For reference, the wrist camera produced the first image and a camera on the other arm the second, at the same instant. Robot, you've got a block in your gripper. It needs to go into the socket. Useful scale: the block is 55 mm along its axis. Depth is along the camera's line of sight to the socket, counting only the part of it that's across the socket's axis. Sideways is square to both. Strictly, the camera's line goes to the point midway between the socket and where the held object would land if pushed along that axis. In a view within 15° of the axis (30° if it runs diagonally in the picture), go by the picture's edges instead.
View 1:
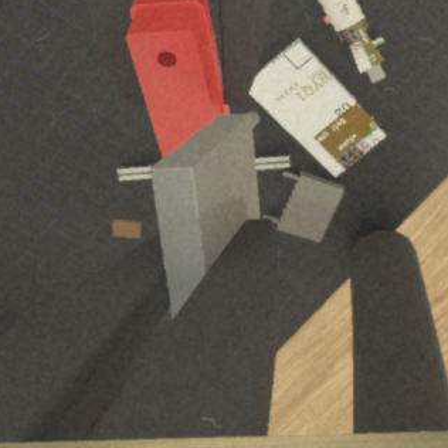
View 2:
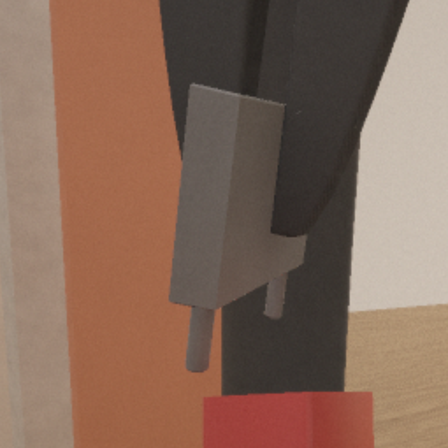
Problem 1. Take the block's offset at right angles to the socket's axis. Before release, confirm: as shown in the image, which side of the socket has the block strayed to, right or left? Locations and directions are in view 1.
Right

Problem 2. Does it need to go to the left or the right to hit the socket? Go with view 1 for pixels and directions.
left

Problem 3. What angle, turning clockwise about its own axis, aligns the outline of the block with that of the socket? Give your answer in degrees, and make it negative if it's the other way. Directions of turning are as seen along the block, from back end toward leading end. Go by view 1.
0.0

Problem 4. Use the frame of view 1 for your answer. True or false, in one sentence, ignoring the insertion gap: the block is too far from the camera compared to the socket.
True, it is too far from the camera.

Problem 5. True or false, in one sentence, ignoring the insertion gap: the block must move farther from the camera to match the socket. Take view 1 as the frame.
False, it must not move farther from the camera.

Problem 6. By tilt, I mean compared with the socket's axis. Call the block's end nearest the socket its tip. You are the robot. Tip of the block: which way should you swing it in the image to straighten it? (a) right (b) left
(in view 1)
b

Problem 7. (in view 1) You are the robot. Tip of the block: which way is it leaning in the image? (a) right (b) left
a

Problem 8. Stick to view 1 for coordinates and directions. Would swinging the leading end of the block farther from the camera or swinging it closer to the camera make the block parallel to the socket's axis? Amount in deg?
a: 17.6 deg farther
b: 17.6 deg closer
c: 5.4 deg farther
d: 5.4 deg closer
b

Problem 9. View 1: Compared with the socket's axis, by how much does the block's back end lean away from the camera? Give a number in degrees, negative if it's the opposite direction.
-17.6
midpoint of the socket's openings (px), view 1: (184, 123)
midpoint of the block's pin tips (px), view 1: (259, 186)
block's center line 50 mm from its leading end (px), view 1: (196, 277)
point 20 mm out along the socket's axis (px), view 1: (177, 166)
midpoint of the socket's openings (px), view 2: (306, 394)
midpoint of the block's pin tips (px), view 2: (240, 339)
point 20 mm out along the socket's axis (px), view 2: (305, 299)
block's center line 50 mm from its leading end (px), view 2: (267, 124)
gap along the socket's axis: 13.7 mm
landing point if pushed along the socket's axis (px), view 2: (240, 398)
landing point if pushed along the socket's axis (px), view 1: (258, 158)
